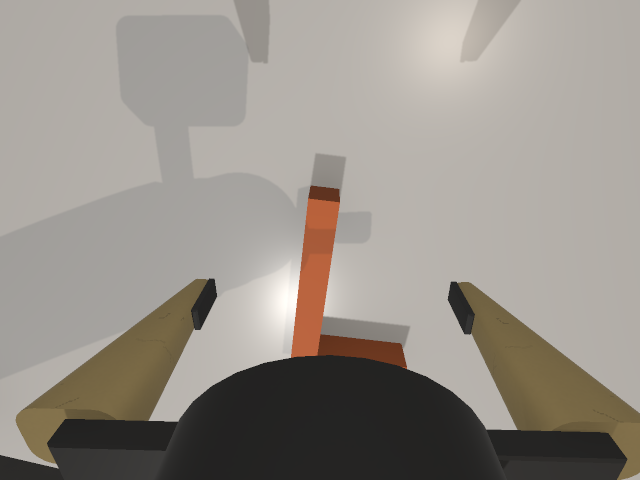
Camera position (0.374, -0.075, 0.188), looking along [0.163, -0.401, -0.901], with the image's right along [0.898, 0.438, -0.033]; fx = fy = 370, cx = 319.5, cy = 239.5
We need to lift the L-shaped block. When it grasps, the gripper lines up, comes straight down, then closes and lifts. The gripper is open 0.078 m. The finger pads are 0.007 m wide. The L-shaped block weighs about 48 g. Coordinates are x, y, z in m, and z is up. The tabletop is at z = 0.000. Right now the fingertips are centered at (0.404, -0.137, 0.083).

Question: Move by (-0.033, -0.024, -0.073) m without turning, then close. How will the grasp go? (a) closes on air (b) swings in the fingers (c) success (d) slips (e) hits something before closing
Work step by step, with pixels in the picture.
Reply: Open fingertips: (181, 221) and (329, 222)
Their height above the table: 0.010 m
Way in: a finger hits the L-shaped block at (332, 224).
Answer: e
